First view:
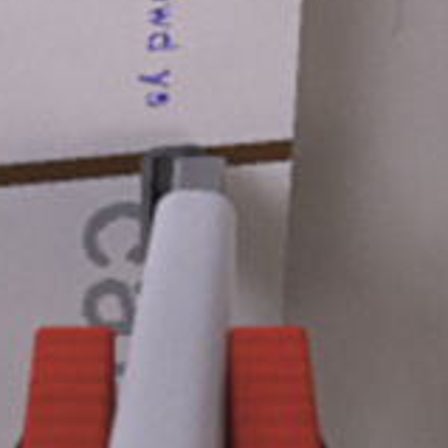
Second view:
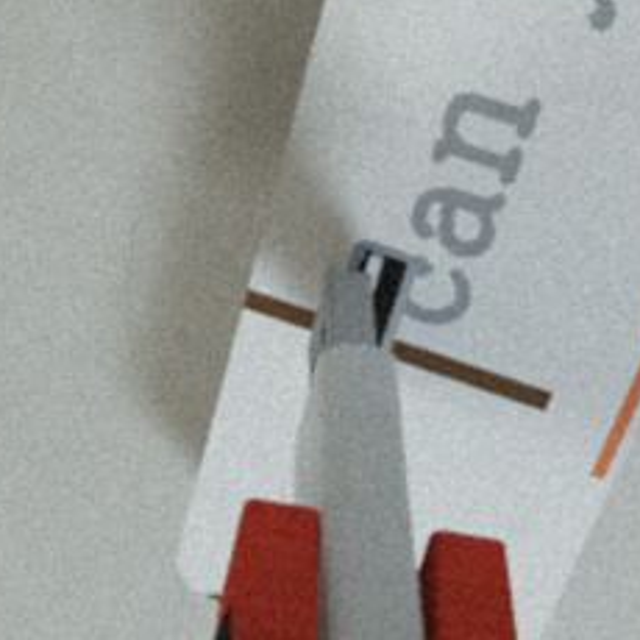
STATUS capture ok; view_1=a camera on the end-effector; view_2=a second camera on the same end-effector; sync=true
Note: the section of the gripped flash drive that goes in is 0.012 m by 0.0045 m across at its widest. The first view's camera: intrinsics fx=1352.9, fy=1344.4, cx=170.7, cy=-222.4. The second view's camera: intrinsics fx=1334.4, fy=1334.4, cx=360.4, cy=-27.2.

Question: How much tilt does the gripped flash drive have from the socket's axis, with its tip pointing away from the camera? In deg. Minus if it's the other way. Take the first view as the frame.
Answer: +10

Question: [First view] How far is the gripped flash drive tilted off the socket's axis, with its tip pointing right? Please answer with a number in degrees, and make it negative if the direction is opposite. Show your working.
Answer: Tip at [205, 207]
30 mm back along its center line: [180, 391]
If it were straight, that would be at [279, 415]
The difference has a component of 85.7 px left
At about 11.77 px/mm, that's 85.7 / 11.77 = 7.3 mm
Its tail end leans asin(7.3 / 30) = 14° that way, so its tip points right
So: +14
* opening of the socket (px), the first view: [172, 203]
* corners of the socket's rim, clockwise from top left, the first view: [151, 156], [196, 152], [192, 249], [149, 253]
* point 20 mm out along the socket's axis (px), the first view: [213, 330]
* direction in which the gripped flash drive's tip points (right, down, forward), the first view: [0.09, -0.21, 0.97]
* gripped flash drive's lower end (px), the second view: [338, 309]
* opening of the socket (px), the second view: [372, 299]
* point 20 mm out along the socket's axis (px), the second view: [330, 434]
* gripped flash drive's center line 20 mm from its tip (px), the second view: [347, 474]
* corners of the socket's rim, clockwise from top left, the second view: [364, 247], [408, 262], [379, 350], [337, 335]
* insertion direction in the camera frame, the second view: [0.20, -0.40, 0.89]
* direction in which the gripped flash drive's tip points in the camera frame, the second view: [-0.05, -0.55, 0.83]
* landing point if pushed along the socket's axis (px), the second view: [343, 296]
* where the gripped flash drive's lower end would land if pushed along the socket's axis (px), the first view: [200, 194]

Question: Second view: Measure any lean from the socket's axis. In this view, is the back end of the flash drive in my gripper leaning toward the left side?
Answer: No
